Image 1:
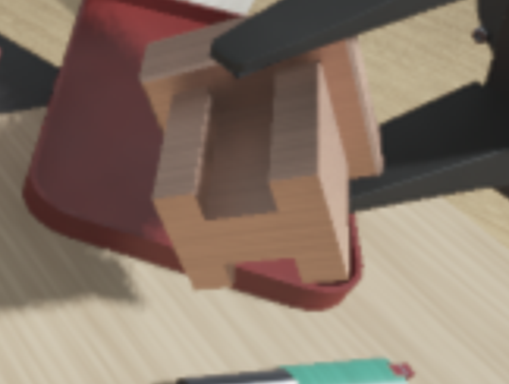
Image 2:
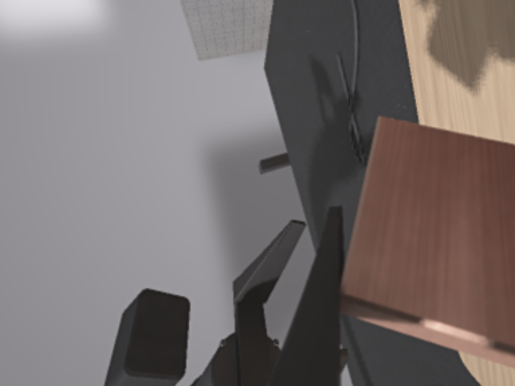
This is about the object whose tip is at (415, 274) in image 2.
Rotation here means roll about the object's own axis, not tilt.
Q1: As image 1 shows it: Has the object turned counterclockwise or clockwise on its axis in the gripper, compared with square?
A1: Counterclockwise
